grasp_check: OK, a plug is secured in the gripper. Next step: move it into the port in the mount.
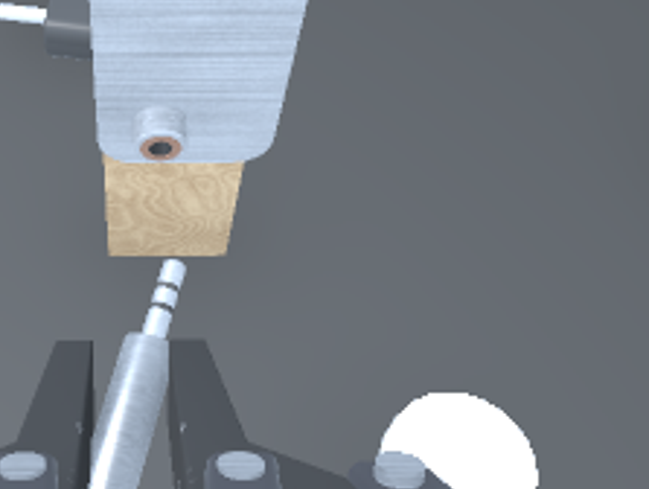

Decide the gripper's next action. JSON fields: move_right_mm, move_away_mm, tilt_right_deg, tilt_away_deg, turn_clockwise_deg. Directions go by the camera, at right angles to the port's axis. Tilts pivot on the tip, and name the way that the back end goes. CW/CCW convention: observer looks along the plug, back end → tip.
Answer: {"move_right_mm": -1.8, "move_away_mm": -1.4, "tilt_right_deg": 17, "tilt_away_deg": -1, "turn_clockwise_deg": 0}
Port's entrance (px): [160, 148]
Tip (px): [175, 263]
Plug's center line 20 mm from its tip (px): [139, 382]
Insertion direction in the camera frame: [0.00, -0.88, 0.48]
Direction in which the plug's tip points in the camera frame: [0.29, -0.86, 0.43]
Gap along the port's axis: 20.6 mm
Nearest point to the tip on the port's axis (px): [163, 259]
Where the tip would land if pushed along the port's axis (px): [171, 153]
